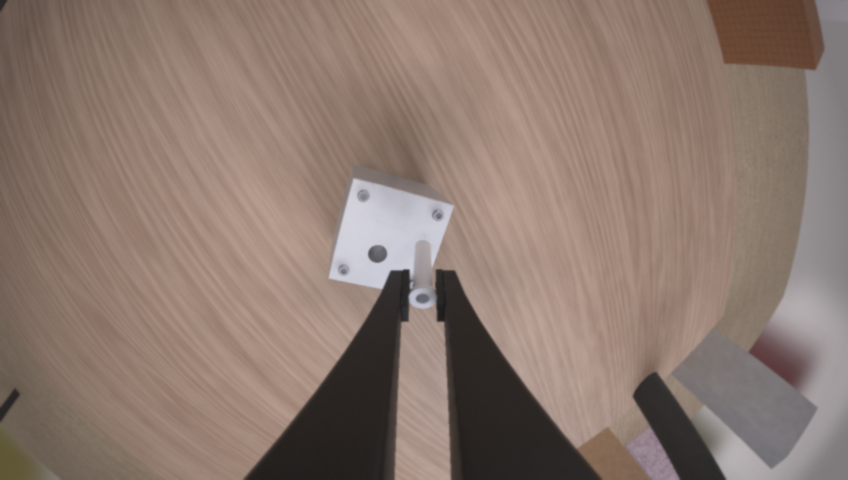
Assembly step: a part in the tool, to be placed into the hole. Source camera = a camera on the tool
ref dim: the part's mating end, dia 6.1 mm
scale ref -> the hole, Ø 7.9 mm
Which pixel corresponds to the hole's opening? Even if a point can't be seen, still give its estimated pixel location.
(377, 253)

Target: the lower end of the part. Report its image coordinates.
(422, 246)

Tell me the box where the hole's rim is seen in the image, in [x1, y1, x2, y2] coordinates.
[367, 244, 387, 262]

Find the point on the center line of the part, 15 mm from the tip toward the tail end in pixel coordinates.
(422, 272)

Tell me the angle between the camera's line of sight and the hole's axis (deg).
24

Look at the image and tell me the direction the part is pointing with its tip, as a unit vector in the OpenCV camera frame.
[0.00, -0.51, 0.86]

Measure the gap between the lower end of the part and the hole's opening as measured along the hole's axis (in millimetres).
11.3

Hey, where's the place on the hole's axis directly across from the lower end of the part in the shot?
(380, 266)

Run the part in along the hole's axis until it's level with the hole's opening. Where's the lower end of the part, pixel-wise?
(416, 236)

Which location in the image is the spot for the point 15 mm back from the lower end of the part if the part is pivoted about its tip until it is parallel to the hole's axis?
(433, 264)

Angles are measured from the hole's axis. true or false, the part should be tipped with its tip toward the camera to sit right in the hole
false

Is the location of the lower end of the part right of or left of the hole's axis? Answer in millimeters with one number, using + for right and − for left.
16.9

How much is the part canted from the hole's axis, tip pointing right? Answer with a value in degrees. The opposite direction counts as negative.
16

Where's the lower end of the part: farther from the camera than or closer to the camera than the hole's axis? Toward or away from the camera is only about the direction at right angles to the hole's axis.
Closer
